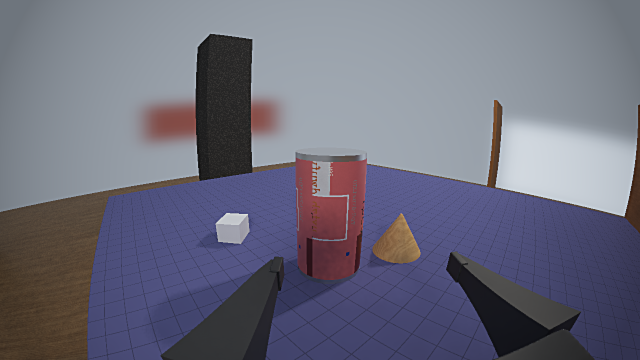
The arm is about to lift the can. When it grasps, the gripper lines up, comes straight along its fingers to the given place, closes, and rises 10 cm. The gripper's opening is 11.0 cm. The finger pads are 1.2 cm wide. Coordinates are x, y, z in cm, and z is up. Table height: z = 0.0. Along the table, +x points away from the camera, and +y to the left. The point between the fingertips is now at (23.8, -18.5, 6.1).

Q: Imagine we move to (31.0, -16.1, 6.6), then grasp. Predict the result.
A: A finger catches its edge, and pushes it aside.

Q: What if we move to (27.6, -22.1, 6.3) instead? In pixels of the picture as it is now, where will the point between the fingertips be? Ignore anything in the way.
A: (407, 236)

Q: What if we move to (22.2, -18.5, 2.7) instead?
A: (369, 321)
